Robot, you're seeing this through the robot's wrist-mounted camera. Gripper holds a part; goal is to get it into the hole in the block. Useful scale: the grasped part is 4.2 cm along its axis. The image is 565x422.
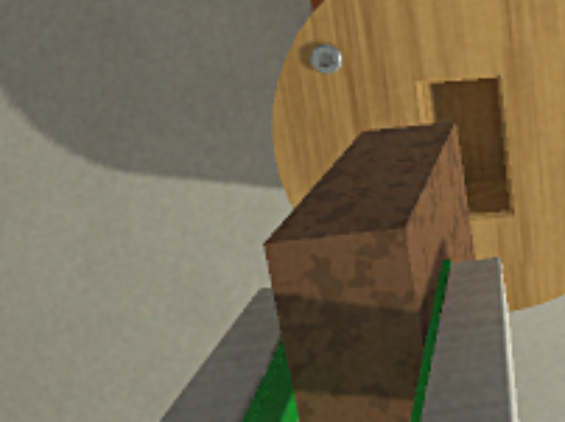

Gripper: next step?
Move the part 4.5 mm to the right and 1.9 mm away from the viewer. Then guide it straight in.
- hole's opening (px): (466, 150)
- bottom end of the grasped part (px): (422, 212)
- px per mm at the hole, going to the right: 4.6
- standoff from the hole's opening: 37.7 mm
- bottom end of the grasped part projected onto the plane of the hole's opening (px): (449, 137)
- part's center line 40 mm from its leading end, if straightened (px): (370, 362)
